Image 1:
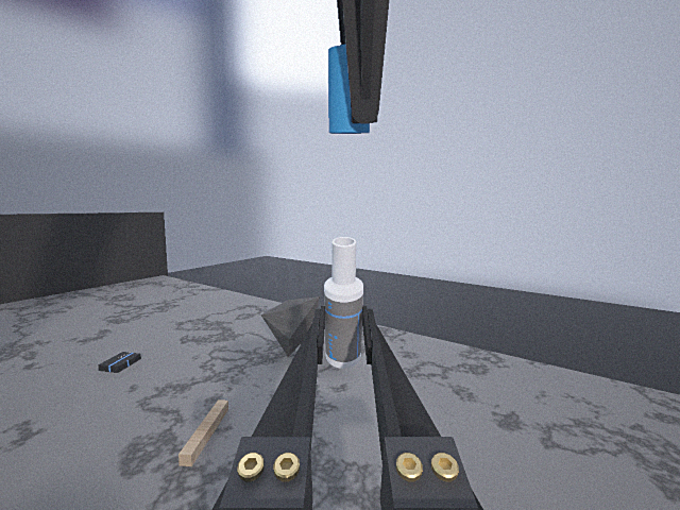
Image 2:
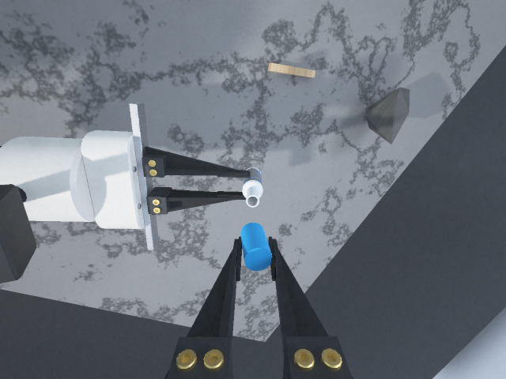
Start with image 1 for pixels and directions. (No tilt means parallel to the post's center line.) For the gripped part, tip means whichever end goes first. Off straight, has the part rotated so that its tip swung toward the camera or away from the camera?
Toward the camera
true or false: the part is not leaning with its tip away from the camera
true
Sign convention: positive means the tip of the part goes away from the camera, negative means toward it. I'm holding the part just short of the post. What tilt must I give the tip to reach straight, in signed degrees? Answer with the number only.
7
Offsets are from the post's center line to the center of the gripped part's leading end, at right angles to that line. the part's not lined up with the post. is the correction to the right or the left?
to the left
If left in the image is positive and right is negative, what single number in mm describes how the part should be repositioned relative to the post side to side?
+2 mm
